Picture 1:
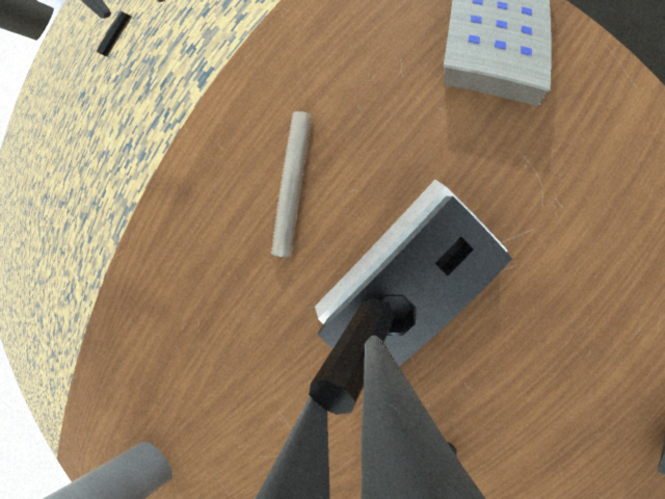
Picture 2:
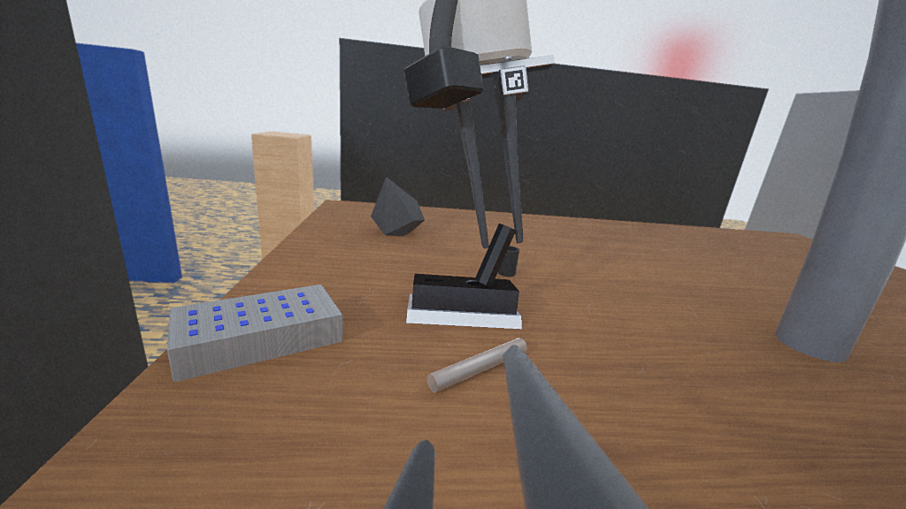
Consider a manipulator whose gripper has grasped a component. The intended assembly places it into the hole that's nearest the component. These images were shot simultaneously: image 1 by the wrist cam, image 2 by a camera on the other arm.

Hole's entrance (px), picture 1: x=394, y=315
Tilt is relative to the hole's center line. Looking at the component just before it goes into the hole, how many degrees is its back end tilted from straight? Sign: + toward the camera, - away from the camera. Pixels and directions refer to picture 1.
-15°
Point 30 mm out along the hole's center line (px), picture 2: x=481, y=244
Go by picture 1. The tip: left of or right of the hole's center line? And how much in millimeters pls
Left, 7.0 mm
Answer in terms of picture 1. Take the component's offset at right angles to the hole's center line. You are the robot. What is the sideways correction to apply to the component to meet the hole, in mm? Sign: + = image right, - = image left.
+7.0 mm
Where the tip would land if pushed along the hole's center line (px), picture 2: x=483, y=285
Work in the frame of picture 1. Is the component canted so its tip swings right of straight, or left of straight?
Right
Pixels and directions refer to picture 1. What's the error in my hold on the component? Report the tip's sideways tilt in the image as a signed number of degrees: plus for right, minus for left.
10°
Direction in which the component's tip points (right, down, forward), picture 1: [0.39, -0.38, 0.84]
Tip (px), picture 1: x=376, y=313
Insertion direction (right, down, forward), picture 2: [-0.08, 0.98, 0.18]
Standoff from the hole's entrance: 2.4 mm
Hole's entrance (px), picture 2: x=477, y=282
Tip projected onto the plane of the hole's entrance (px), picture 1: x=377, y=311
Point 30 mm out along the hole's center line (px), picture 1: x=391, y=349
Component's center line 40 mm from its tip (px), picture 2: x=504, y=233
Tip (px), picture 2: x=483, y=282
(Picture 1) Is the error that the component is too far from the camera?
No
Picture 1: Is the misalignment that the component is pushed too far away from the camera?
No
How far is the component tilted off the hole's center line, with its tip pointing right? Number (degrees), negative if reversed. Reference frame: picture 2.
-18
